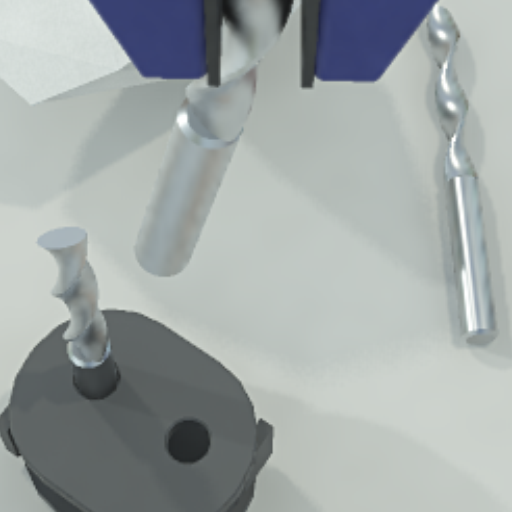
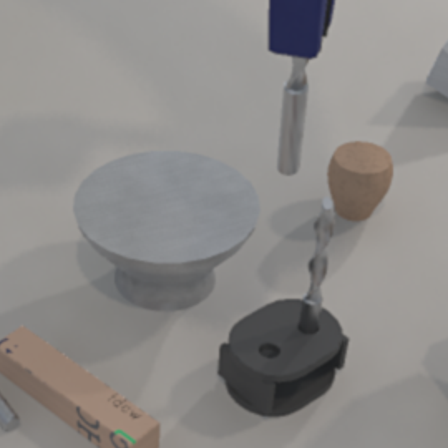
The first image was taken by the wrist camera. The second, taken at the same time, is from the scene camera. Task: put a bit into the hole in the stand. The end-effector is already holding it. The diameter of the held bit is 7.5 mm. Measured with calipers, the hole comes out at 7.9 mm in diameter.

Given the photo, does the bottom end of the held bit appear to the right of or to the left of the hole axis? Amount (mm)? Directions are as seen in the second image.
0.9 mm left

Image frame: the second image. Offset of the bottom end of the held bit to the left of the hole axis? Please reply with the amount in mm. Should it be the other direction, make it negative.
0.9

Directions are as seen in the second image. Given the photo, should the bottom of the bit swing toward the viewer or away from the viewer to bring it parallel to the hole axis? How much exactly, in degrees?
12 degrees toward

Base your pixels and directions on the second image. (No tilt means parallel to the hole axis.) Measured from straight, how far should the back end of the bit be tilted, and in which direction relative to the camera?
12°, away from the camera

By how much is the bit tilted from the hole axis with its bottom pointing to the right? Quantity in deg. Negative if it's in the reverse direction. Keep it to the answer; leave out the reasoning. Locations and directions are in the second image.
1
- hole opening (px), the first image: [188, 440]
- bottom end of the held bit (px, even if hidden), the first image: [162, 253]
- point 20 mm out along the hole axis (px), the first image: [184, 404]
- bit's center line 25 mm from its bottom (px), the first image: [195, 163]
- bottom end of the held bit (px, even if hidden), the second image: [288, 168]
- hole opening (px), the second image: [269, 350]
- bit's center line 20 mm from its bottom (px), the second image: [292, 123]
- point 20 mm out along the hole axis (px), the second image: [273, 311]
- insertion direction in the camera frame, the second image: [0.01, 0.74, 0.67]
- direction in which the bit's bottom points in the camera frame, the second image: [0.05, 0.59, 0.80]
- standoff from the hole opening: 82.9 mm
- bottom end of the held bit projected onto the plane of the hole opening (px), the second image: [267, 348]
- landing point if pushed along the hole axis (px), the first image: [184, 446]
